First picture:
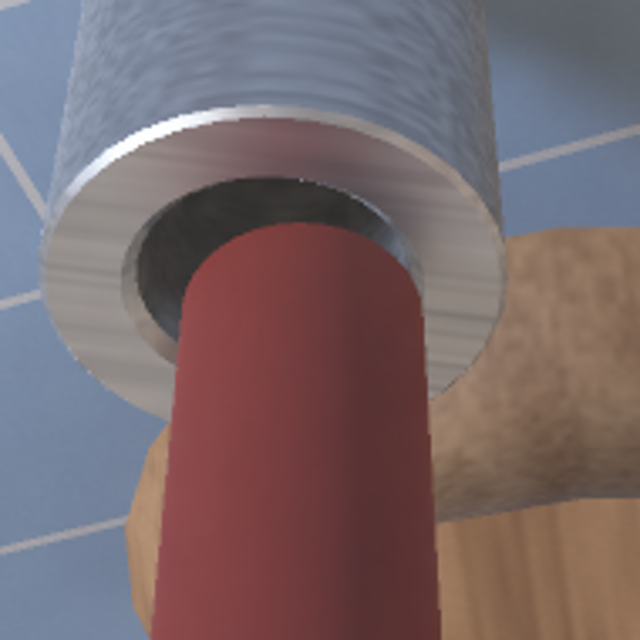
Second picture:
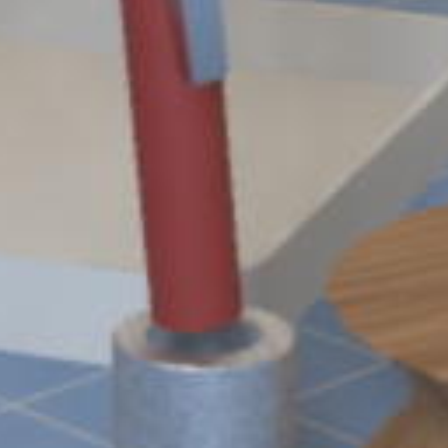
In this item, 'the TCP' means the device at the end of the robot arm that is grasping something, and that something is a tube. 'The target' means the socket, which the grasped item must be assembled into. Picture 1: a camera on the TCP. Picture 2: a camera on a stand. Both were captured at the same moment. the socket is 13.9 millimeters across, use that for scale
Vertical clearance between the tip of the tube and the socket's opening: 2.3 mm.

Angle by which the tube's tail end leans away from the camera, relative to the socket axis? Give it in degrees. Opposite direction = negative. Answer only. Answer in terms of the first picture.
-5
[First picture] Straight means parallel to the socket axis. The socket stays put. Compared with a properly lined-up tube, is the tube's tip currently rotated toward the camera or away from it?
The tip is rotated 5° away from the camera.
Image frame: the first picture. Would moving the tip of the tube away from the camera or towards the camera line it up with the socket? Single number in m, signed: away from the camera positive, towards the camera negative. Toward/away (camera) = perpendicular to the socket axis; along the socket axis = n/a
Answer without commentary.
0.000
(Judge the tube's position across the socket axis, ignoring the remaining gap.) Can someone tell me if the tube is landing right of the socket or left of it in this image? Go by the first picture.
It's landing right of it.
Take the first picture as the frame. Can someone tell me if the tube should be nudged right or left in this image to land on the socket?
It should be nudged left.
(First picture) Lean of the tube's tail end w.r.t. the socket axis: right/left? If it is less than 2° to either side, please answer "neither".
neither
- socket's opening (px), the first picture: (272,289)
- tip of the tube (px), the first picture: (302,318)
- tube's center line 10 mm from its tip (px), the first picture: (299,473)
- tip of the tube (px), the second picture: (197,313)
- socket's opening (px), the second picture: (204,333)
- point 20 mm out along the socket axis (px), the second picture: (205,186)
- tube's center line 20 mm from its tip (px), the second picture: (183,168)
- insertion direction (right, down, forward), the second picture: [0.00, 0.91, 0.41]
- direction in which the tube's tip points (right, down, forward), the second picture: [0.08, 0.89, 0.44]
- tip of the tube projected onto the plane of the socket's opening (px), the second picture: (196,330)
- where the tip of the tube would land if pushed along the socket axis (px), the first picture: (303,284)
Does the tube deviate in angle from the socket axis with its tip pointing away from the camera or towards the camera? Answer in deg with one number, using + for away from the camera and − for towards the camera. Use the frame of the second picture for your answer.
+2
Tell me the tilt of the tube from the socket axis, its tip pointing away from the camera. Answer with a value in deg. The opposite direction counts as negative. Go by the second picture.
+2
